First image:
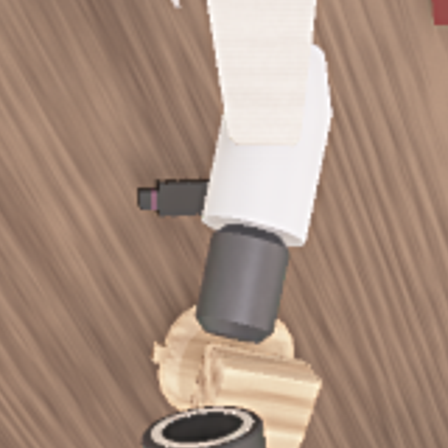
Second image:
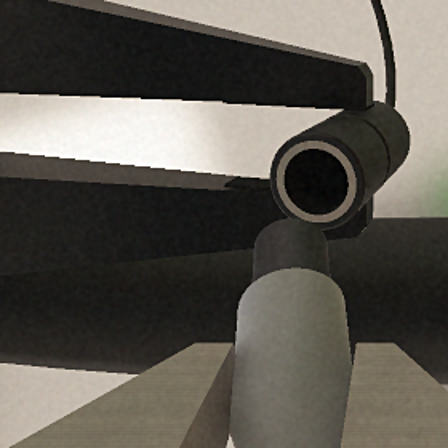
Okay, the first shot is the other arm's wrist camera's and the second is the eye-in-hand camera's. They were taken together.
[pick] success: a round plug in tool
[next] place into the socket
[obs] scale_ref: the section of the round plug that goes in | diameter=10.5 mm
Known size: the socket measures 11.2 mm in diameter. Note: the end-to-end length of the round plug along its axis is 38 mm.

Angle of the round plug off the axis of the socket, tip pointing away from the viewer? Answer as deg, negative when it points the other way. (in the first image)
-21.0
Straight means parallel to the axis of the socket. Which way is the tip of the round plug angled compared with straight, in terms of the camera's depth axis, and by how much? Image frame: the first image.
Toward the camera, 21.0°
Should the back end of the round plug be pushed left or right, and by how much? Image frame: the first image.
Left, 20.2°
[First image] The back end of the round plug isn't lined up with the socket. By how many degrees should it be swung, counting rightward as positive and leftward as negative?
-20.2°
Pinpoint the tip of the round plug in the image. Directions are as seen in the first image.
(231, 337)
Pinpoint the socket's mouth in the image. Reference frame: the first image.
(202, 427)
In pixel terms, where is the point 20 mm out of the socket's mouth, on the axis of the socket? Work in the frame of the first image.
(178, 282)
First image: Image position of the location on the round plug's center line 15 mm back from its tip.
(255, 224)
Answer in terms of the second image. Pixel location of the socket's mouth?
(315, 182)
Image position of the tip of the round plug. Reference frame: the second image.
(290, 240)
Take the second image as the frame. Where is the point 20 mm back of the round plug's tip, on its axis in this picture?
(292, 345)
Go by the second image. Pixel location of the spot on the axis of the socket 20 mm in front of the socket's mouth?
(264, 221)
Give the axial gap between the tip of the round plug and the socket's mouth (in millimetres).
12
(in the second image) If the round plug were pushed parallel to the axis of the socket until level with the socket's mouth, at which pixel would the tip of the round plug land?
(318, 215)
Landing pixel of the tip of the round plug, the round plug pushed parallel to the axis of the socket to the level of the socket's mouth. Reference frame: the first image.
(243, 421)
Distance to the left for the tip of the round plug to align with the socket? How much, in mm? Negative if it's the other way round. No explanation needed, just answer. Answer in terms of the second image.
0
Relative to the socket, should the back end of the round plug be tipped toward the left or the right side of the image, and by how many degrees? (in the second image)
Toward the left side, 21.2 degrees
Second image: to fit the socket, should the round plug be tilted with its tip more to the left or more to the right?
right
